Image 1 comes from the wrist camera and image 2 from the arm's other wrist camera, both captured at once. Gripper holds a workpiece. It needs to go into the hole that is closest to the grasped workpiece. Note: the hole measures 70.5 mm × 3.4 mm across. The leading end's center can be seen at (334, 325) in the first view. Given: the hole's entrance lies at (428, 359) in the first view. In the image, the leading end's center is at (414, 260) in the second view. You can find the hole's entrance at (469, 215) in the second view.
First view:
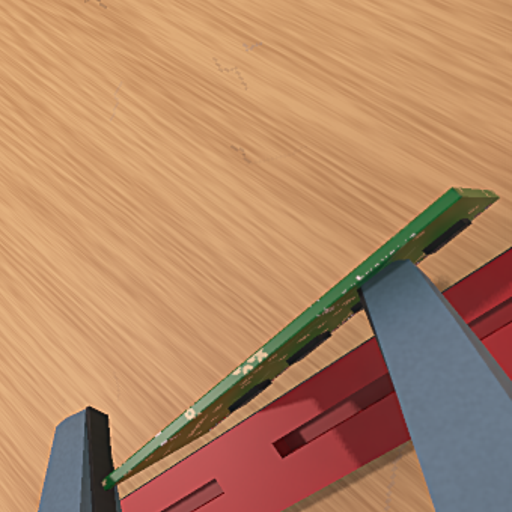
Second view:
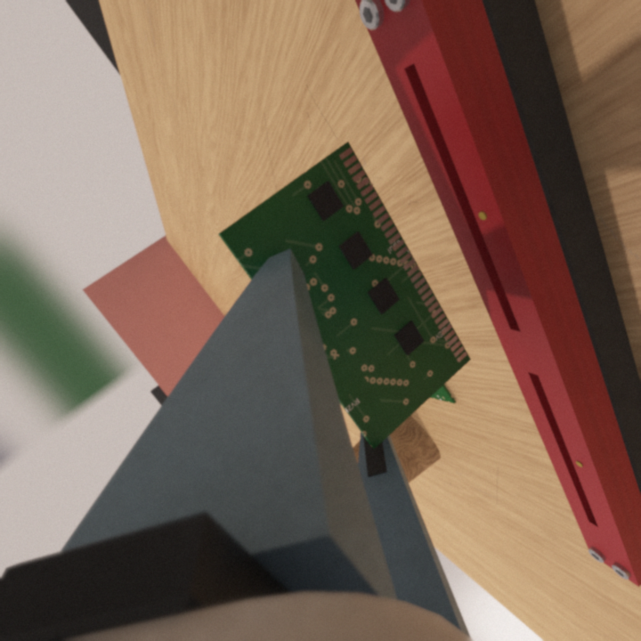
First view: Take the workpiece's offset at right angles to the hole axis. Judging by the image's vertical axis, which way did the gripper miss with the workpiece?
Up
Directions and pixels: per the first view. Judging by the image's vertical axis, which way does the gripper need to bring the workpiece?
Down
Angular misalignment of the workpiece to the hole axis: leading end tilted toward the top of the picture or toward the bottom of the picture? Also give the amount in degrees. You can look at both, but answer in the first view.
1 degree up
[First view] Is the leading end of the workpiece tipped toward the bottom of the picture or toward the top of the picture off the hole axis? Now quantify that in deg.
1 degree up
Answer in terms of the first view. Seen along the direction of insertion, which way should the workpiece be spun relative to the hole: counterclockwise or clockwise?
It should be spun clockwise.
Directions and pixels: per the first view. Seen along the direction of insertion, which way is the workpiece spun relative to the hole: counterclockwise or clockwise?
It's spun counterclockwise.
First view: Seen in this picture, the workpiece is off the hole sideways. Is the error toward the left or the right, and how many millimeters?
Toward the left, 13.3 mm
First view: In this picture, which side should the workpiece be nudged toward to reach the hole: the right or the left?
It should be nudged toward the right.
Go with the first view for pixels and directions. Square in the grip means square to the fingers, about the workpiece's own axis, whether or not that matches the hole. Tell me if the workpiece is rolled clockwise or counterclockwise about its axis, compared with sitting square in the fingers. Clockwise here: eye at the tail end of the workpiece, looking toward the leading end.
Counterclockwise
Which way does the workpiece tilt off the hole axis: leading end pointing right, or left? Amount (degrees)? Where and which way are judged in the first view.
1 degree right
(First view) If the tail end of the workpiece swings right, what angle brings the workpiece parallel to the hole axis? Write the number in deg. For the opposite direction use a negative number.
+1
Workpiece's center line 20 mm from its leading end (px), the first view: (296, 342)
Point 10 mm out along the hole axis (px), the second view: (439, 239)
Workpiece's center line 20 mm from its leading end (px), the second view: (358, 306)
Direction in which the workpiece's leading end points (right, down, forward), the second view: [0.76, -0.62, 0.22]
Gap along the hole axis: 10.7 mm
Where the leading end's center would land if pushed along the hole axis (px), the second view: (443, 238)
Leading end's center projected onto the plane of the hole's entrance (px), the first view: (350, 318)
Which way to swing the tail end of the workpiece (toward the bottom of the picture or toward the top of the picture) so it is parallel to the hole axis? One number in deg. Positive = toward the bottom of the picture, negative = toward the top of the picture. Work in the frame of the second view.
-1
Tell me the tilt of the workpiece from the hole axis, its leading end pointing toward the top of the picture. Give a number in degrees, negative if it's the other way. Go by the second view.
+1
